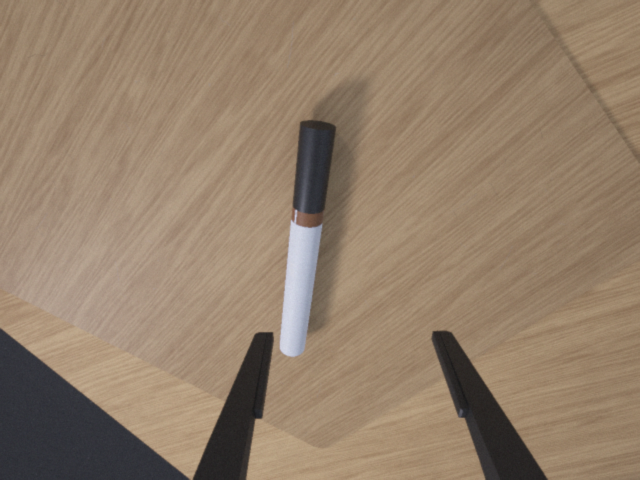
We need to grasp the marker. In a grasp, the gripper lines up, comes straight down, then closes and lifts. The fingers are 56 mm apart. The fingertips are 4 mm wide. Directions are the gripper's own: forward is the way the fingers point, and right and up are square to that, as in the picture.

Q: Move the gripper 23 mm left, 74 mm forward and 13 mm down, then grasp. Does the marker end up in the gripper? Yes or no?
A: Yes

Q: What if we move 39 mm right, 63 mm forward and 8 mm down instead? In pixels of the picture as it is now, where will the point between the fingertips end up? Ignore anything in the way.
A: [418, 254]

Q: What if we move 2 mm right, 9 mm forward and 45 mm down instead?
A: [351, 392]

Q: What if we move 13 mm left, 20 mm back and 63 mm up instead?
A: [308, 195]
